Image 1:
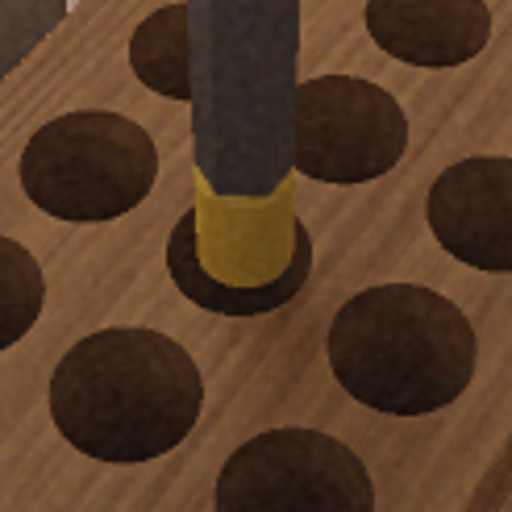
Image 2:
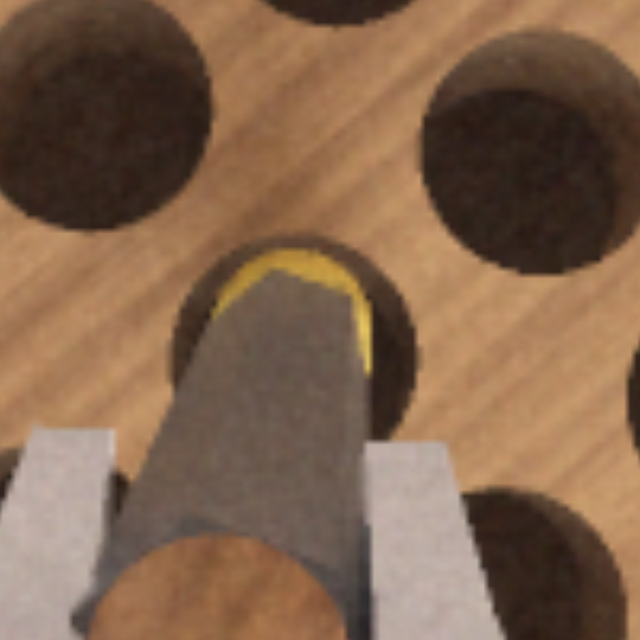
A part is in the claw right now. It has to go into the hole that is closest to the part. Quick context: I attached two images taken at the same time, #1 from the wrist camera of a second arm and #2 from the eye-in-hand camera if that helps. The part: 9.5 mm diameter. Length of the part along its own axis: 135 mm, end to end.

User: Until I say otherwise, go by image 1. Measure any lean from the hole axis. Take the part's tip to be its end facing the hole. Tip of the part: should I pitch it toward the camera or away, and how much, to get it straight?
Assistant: Away, 8°
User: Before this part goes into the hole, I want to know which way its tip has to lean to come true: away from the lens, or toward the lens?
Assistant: Away from the lens
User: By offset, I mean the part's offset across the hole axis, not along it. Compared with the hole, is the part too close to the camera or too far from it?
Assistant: Too close
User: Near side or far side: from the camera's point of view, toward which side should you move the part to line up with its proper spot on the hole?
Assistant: Far side
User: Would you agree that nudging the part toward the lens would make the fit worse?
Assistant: Yes
